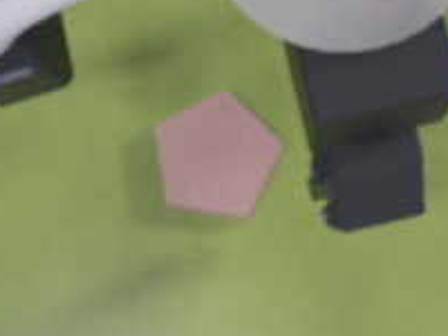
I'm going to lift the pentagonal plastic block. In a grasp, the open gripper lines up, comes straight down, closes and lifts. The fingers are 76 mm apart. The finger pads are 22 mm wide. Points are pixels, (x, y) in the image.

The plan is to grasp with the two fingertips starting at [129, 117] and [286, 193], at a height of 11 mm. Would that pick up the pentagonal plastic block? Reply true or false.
true
